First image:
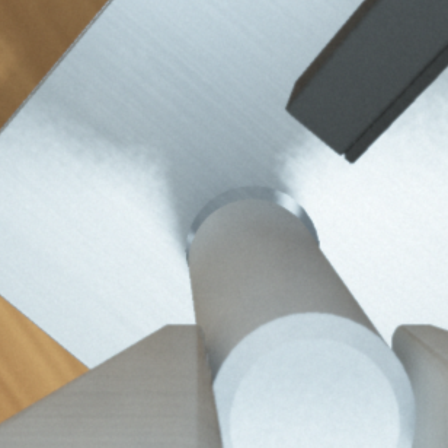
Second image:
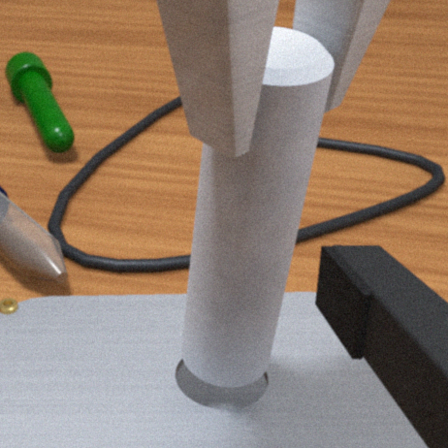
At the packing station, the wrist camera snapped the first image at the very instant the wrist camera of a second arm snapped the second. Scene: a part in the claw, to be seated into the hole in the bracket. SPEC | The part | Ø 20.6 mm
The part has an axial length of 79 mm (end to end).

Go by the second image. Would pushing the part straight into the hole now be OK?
No. Swing the part's tail end 3° to the left and 6° further from the camera, pivoting on its leading end. Then slide it straight in.
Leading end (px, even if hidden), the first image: (251, 261)
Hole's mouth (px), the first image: (252, 251)
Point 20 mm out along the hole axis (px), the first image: (257, 292)
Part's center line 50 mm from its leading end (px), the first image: (284, 344)
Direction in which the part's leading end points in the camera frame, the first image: [0.00, 0.00, 1.00]
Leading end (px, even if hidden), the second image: (223, 358)
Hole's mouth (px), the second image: (221, 376)
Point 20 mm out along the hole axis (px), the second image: (226, 310)
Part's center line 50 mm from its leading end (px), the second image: (251, 185)
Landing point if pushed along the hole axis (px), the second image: (222, 375)
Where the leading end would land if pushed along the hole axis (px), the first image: (250, 251)
